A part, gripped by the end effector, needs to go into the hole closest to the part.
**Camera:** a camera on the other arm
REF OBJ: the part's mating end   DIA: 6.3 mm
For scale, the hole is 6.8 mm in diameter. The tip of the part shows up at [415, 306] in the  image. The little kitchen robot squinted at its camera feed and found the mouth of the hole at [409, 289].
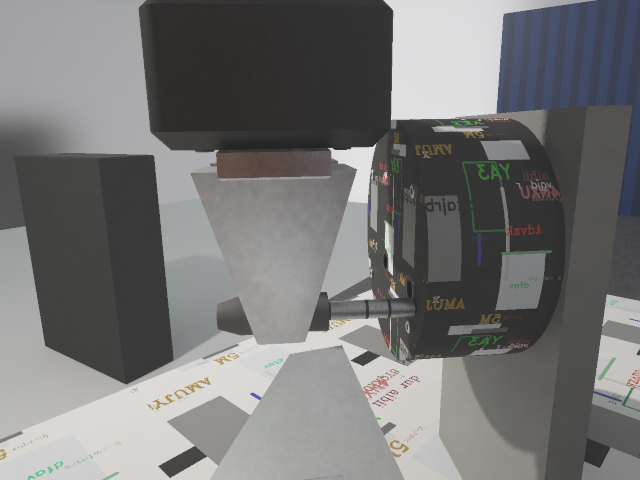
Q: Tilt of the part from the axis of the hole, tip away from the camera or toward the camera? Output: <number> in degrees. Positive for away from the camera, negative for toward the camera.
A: 0
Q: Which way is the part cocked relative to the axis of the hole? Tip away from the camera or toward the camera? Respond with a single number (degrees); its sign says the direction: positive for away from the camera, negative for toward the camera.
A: 0
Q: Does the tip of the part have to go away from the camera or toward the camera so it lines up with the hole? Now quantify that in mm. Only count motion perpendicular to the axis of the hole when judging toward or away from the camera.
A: away, 5.8 mm
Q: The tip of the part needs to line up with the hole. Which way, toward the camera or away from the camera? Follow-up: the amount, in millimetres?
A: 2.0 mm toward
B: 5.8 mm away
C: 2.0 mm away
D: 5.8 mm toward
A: B
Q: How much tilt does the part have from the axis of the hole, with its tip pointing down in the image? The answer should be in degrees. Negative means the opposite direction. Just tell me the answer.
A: 0
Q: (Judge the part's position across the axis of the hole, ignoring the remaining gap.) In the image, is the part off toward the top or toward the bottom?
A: Bottom
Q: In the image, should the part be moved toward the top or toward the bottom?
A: Top
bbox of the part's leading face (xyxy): [413, 300, 417, 313]
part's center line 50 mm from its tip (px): [266, 314]
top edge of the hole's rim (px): [408, 279]
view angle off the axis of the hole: 74°
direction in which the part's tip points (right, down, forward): [1.00, -0.04, 0.09]
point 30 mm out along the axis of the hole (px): [325, 293]
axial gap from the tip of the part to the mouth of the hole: 0.1 mm
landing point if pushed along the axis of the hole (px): [415, 306]
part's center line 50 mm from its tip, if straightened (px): [266, 314]
